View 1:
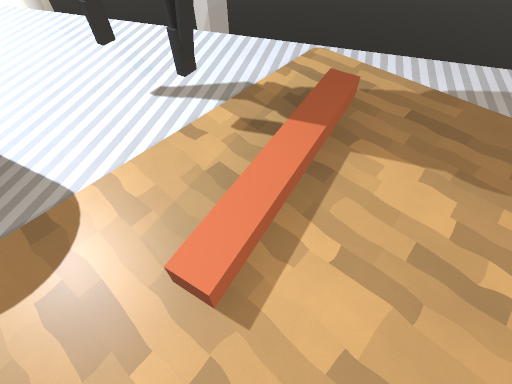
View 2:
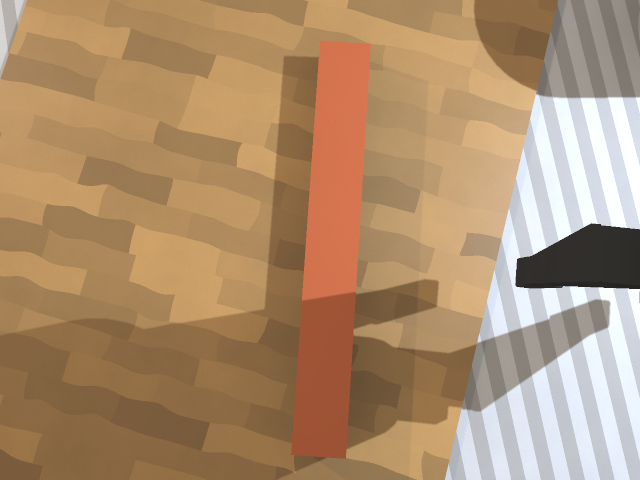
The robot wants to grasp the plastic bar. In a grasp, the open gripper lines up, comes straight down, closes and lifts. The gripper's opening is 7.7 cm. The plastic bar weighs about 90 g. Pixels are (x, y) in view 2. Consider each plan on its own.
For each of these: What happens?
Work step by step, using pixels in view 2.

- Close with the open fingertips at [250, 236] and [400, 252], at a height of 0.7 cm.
Way in: clear.
The fingers overlap it by 1.2 cm from their tips.
Width at the pads: 2.5 cm
Once gripped, the pads press on it head-on.
Weight: about 90 g
Center of mass: [332, 243], 0.1 cm horizontally from the middle of where it's gripped
The pads can hold that.
Answer: It's held firmly, and lifts cleanly.

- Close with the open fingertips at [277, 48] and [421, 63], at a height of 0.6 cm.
Way in: clear.
The fingers overlap it by 1.3 cm from their tips.
Width at the pads: 2.5 cm
Once gripped, the pads press on it head-on.
Weight: about 90 g
Center of mass: [332, 243], 10.0 cm horizontally from the middle of where it's gripped
The pads can hold that.
Answer: It's held firmly, and lifts cleanly.
